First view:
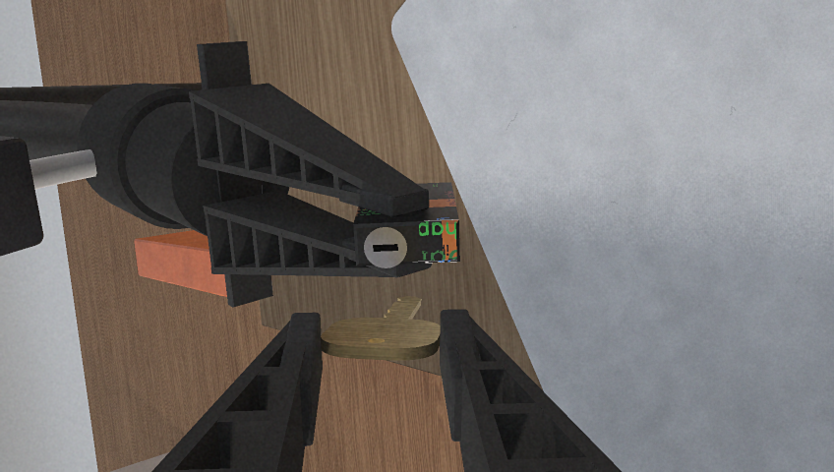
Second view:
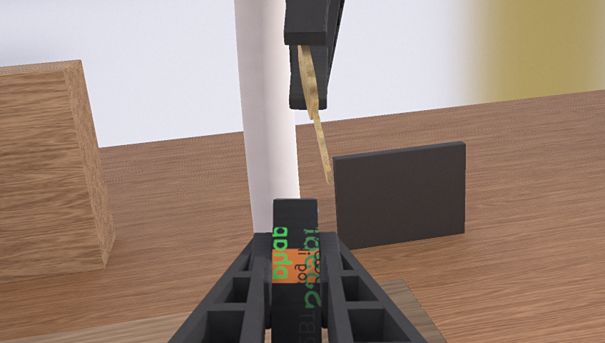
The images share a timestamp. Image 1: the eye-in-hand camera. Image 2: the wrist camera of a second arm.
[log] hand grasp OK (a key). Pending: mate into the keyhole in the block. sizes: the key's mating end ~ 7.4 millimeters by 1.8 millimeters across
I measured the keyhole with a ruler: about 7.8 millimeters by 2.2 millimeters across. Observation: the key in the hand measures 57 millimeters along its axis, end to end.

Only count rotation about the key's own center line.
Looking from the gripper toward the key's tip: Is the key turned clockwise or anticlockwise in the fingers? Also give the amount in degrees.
1 degree clockwise
